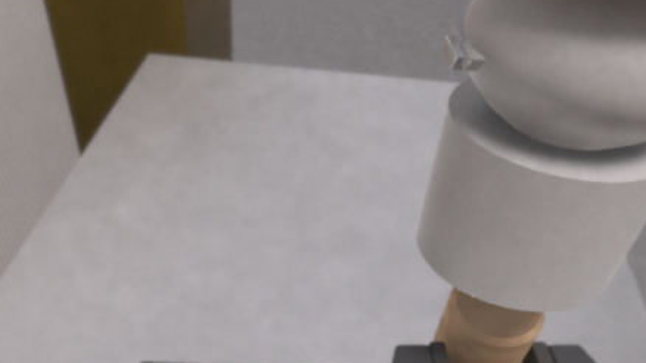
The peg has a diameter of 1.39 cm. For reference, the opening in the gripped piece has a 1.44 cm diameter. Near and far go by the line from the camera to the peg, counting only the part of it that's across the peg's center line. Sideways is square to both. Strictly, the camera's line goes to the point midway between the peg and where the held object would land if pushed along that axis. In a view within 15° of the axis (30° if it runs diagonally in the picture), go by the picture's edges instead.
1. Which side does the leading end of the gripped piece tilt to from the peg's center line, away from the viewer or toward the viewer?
toward
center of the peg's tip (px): (497,304)
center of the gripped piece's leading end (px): (510,247)
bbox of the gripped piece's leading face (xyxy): [415, 193, 610, 313]
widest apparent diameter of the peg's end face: 86 px
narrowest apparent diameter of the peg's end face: 62 px
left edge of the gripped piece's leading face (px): (420,217)
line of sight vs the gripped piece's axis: 56°
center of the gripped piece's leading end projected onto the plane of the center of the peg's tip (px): (486,300)
